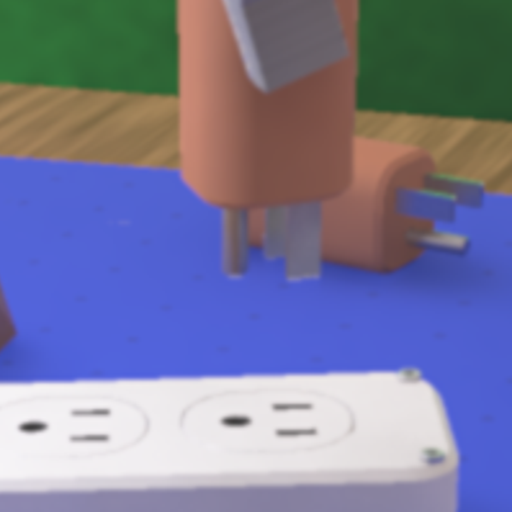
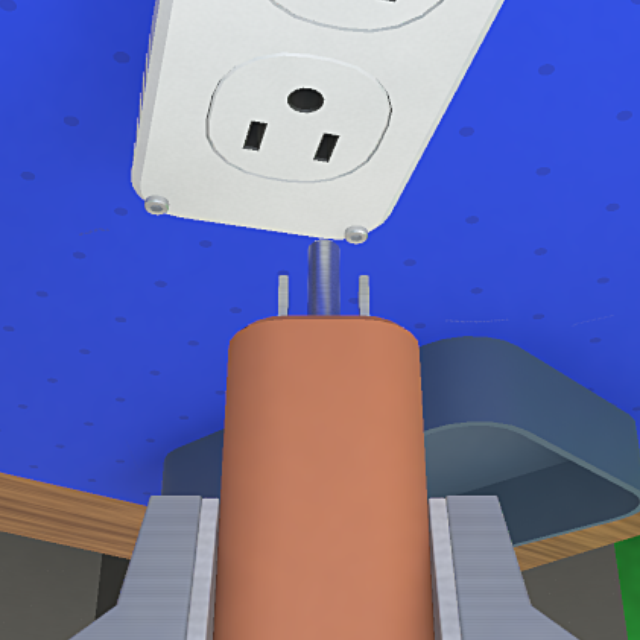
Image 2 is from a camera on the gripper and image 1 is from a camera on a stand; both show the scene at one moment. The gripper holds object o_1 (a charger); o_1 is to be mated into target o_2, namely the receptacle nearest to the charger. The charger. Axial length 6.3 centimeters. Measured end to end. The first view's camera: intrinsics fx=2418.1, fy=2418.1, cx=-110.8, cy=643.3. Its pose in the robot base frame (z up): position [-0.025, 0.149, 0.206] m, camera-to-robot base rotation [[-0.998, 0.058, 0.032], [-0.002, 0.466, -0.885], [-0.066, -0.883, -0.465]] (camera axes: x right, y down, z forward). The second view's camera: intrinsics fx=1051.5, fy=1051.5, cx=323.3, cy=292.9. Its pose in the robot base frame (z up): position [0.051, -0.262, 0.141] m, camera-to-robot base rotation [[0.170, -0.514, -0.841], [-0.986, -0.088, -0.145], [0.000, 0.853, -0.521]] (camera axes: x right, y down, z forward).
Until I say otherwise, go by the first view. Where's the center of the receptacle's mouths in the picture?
(267, 420)
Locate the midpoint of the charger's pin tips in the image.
(265, 270)
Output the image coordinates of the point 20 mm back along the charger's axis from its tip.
(266, 166)
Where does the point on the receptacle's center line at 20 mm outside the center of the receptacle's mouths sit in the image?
(267, 321)
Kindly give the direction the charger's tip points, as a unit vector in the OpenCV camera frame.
[0.07, 0.88, 0.47]
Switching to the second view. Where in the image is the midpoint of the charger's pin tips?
(323, 267)
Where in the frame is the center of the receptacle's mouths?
(297, 123)
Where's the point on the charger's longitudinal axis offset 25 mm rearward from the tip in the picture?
(323, 412)
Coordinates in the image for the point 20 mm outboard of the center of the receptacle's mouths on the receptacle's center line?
(295, 219)
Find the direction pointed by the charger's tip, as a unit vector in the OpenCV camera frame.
[0.00, -0.85, 0.52]
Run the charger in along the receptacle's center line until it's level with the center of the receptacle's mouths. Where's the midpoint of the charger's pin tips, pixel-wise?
(323, 126)
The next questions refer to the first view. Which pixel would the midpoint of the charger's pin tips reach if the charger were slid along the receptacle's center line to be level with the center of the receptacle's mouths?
(264, 411)
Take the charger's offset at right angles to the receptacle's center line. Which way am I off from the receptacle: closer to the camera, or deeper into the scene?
Deeper into the scene.
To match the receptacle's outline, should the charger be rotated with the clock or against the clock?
with
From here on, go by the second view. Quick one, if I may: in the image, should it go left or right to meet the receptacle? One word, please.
left
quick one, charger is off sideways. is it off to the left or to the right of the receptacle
to the right
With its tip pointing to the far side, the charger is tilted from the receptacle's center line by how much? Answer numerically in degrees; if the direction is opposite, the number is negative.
0
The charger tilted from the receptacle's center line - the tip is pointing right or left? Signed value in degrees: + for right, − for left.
0
